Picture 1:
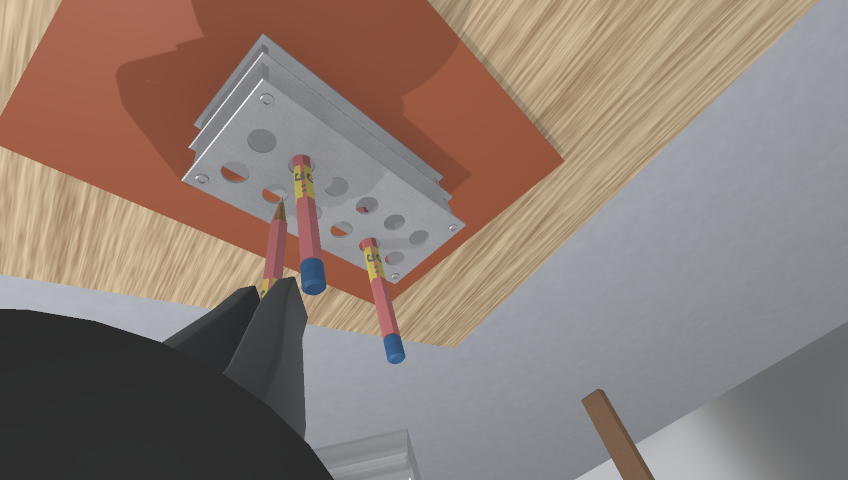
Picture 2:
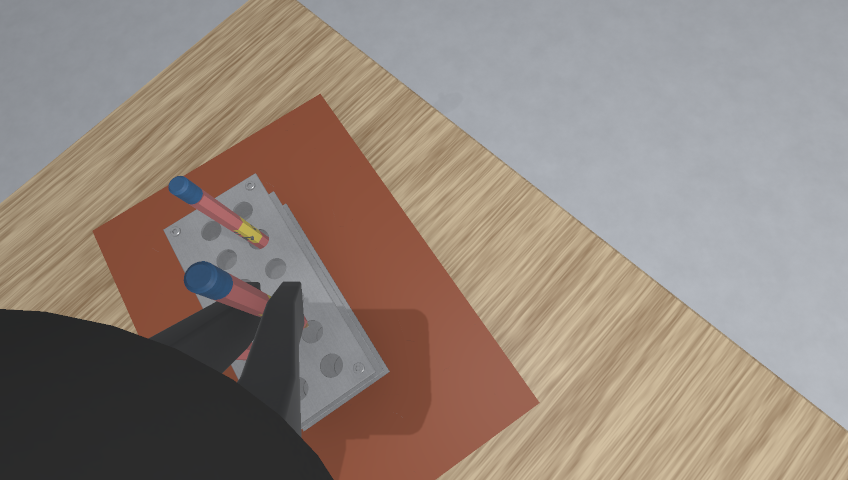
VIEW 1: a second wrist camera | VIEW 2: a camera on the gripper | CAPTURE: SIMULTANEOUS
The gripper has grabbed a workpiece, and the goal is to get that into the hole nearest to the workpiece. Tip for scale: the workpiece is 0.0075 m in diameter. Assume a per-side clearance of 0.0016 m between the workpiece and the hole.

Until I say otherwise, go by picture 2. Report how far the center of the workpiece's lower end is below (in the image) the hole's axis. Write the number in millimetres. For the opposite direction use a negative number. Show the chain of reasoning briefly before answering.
Leading end at (308, 326), hole at (311, 331)
Gap along the axis ≈ 0.2 mm
Pushed straight in, it lands at (308, 326)
Its miss has a component of 4.1 px up in the image
Scale that way ≈ 2.22 px/mm
Offset = 4.1 / 2.22 = 1.8 mm
Answer: -1.8

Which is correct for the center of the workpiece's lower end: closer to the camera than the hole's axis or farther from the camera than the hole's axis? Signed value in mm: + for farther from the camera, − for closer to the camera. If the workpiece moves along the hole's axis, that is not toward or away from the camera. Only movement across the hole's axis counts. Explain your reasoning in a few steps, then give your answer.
Picture 2: leading end at (308, 326), hole at (311, 331)
Picture 1: leading end at (282, 197), hole at (275, 194)
Let g be the gap along the axis, d the offset away from picture 2's camera, and s the offset downward in picture 2
s ≈ -1.9 mm
In picture 2 it looks 2.5 mm out along the axis: 0.32 g + 0.95 d + 0.01 s = 2.5
In picture 1 it looks 1.4 mm out along the axis: 0.61 g - 0.07 d - 0.79 s = 1.4
Solving: g = 0.1 mm, d = 2.6 mm
Answer: 2.6

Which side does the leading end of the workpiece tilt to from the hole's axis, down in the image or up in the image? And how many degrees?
2 deg down

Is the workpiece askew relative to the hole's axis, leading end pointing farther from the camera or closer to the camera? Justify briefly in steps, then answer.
If it were straight, the workpiece would be seen about 19° from end-on
It's seen about 14° from end-on
Its tail end leans 19 - 14 = 5° closer to the camera, so its leading end points farther from the camera
Answer: Farther
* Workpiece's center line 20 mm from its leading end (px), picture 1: (278, 229)
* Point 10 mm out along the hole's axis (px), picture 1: (275, 209)
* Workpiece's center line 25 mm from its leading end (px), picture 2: (294, 320)
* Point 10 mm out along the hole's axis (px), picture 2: (304, 329)
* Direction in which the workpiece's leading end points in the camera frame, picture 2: [-0.03, 0.29, 0.96]
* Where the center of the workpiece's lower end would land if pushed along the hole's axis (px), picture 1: (282, 197)

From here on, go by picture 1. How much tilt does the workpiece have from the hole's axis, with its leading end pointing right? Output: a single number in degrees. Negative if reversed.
5

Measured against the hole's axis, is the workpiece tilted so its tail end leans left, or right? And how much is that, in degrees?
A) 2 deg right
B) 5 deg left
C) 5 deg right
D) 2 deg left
B
